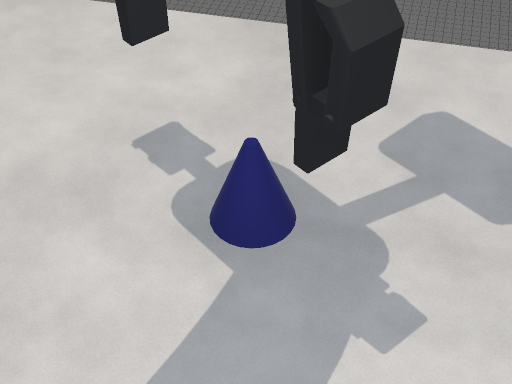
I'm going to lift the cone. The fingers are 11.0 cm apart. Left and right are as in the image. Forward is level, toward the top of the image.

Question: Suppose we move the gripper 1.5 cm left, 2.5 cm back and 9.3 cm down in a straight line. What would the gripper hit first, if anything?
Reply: The table
